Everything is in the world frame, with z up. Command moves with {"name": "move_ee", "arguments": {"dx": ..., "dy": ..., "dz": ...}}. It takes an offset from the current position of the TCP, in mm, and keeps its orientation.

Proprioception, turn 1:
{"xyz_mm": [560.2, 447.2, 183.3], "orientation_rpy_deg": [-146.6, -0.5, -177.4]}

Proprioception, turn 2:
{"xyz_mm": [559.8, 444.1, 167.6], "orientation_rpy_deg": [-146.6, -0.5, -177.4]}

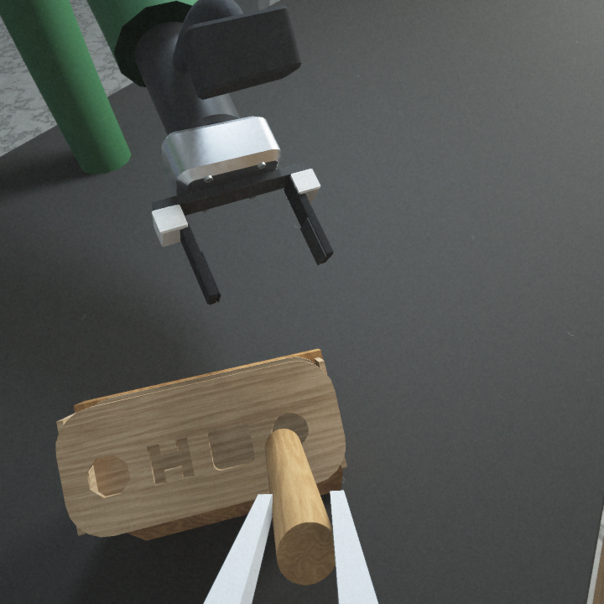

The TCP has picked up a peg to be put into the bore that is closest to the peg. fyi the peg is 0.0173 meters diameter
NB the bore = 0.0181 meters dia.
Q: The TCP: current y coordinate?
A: 444.1
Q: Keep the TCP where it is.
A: {"name": "move_ee", "arguments": {"dx": 0.0, "dy": 0.0, "dz": 0.0}}
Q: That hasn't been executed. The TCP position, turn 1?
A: [560.2, 447.2, 183.3]
